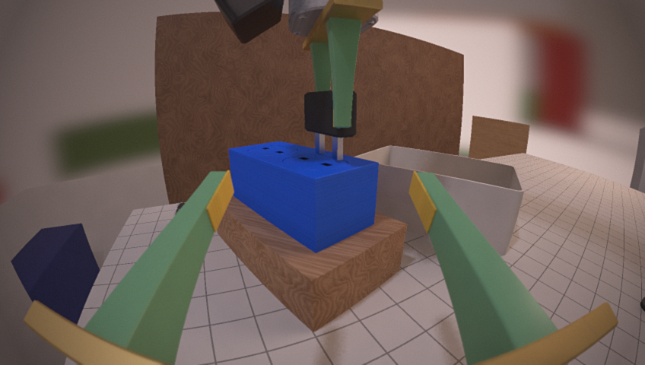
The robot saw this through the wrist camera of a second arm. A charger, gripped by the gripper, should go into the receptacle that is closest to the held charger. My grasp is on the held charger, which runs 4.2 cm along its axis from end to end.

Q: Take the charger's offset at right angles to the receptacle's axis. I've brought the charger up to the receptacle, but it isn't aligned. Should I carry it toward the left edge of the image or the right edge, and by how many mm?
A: The left edge, 9 mm
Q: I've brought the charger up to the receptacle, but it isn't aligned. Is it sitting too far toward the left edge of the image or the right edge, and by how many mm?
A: The right edge, 9 mm
